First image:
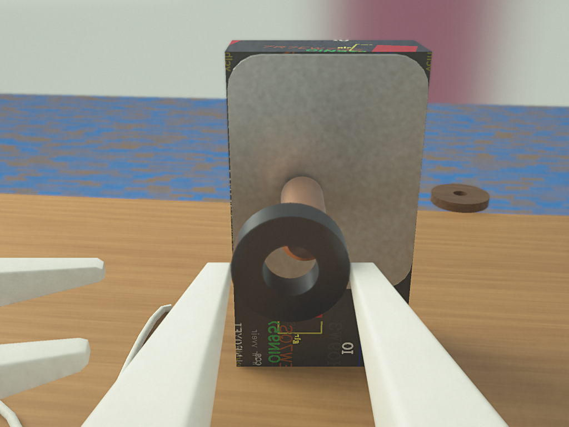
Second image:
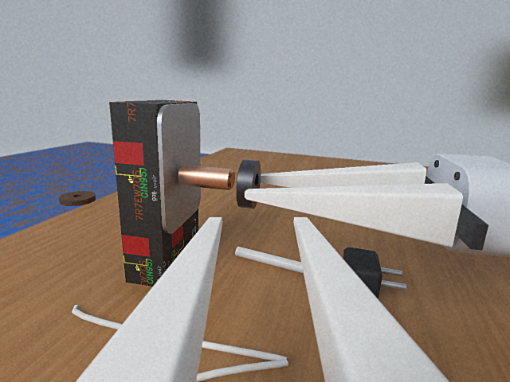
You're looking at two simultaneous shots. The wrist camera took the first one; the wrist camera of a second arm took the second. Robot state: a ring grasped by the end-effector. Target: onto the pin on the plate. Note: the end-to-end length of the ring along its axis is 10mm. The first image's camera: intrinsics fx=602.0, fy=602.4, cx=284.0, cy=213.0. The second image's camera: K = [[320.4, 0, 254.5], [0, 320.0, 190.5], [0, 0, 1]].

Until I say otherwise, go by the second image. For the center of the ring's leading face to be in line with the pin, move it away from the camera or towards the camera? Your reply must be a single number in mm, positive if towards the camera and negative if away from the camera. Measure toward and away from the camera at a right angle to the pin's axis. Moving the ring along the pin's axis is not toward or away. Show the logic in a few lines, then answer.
The second image: leading end at [242, 183], pin at [233, 179]
The first image: leading end at [290, 254], pin at [305, 241]
Let g be the gap along the axis, d the offset away from the second image's camera, and s the offset downward in the second image
s ≈ 1.9 mm
In the second image it looks 6.5 mm out along the axis: 0.97 g + 0.24 d = 6.5
In the first image it looks -4.8 mm across the axis (right is positive): 0.93 d - 0.35 s = -4.8
Solving: g = 7.8 mm, d = -4.4 mm
Final answer: -4.4
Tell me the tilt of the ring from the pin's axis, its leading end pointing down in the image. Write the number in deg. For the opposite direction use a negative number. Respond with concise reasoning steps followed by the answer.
Leading end at [242, 183]
10 mm back along its center line: [255, 184]
If it were straight, that would be at [255, 184]
The difference has a component of 0.0 px down in the image
At about 1.42 px/mm, that's 0.0 / 1.42 = 0.0 mm
Its tail end leans asin(0.0 / 10) = 0° that way
Final answer: 0
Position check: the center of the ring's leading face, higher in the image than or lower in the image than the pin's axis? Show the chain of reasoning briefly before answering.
Leading end at [242, 183], pin at [233, 179]
Gap along the axis ≈ 7.8 mm
Pushed straight on, it lands at [231, 182]
Its miss has a component of 2.6 px down in the image
Scale that way ≈ 1.39 px/mm
Offset = 2.6 / 1.39 = 1.9 mm
Final answer: Lower
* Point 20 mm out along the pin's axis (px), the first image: [307, 272]
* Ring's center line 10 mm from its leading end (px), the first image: [290, 270]
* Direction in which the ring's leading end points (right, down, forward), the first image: [0.00, -0.39, 0.92]
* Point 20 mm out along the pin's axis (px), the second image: [260, 182]
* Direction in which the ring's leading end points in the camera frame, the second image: [-0.98, -0.10, 0.17]
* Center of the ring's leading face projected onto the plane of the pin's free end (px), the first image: [290, 243]
